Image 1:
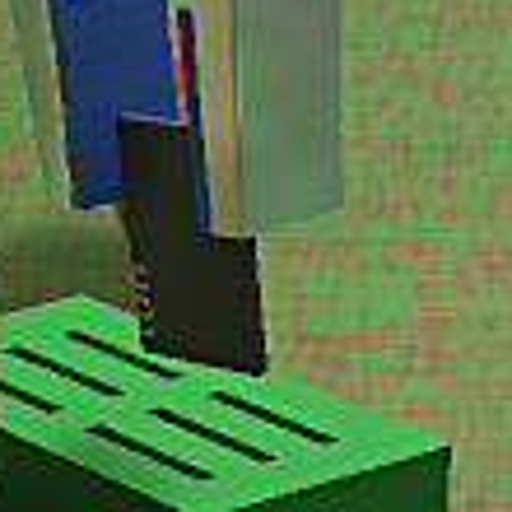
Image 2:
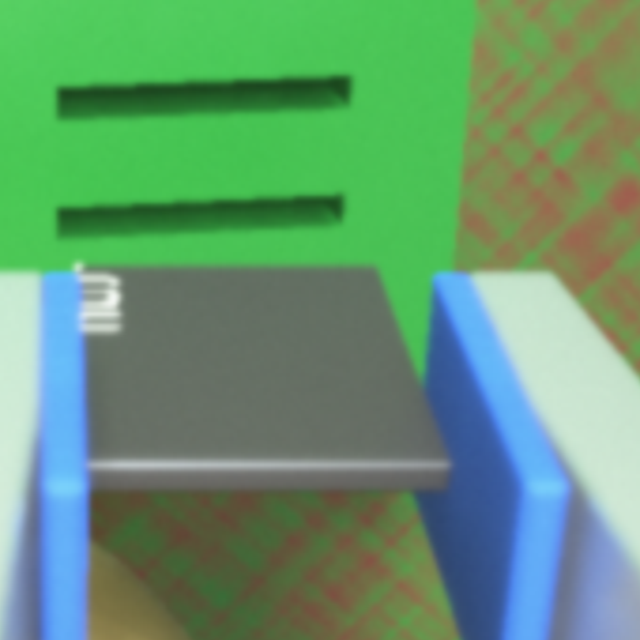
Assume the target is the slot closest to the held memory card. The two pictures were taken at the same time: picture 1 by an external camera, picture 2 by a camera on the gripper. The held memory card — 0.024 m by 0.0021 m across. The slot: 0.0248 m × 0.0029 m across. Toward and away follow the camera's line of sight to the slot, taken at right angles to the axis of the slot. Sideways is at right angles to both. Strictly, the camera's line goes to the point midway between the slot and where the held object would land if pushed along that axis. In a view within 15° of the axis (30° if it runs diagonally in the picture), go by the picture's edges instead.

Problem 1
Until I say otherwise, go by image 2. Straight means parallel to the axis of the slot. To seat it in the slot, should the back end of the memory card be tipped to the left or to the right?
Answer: right
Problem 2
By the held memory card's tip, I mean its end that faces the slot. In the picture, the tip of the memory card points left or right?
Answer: right
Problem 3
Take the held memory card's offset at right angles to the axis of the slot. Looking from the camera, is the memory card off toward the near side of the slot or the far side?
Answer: Far side
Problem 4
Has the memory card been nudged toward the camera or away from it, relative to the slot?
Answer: Away from it
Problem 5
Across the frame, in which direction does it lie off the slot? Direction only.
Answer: left
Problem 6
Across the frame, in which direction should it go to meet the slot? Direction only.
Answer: right
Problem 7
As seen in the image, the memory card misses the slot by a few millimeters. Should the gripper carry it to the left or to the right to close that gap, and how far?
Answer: To the right, 0.7 mm
